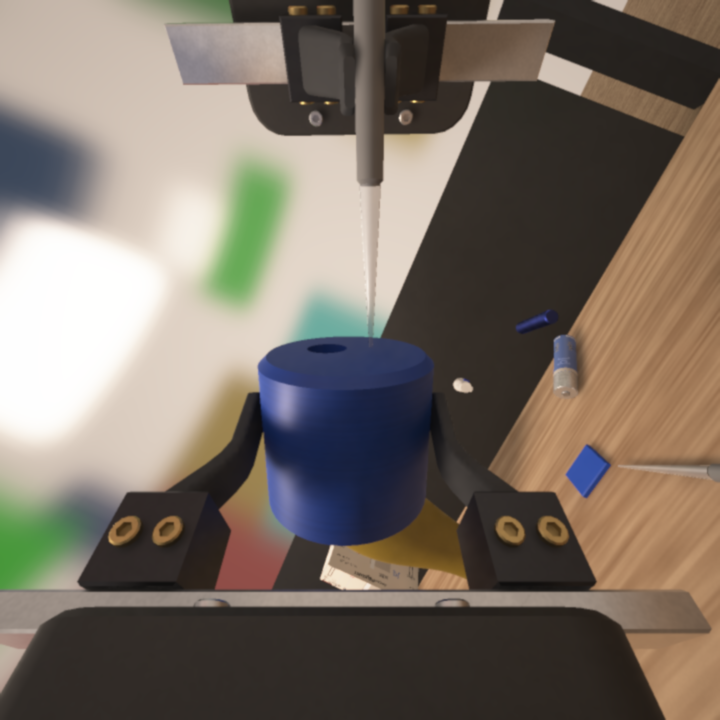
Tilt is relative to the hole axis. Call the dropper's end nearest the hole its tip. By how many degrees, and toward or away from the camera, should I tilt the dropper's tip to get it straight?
4.9 degrees, toward the camera.
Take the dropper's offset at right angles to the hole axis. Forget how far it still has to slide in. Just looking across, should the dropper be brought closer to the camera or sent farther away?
farther away
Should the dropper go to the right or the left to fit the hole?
It should go to the left.
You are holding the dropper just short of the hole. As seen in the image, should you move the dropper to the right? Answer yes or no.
No
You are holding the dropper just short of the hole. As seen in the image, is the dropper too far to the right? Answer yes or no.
Yes
